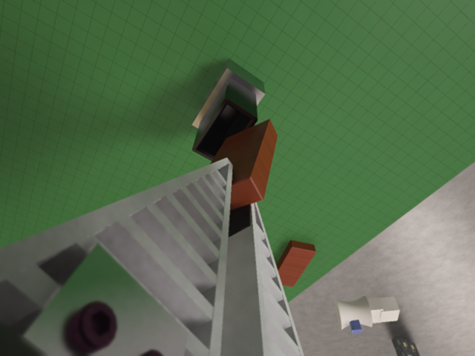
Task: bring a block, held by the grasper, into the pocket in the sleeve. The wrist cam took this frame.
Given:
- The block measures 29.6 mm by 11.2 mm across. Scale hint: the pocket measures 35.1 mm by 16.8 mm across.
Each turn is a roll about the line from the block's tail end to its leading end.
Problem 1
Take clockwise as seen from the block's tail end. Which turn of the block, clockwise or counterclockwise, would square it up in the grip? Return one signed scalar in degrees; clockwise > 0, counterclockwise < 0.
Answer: -6
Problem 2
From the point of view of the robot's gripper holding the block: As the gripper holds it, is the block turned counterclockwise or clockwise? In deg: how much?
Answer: 6° clockwise
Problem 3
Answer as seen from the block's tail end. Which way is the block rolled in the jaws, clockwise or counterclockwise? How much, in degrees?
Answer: 6° clockwise
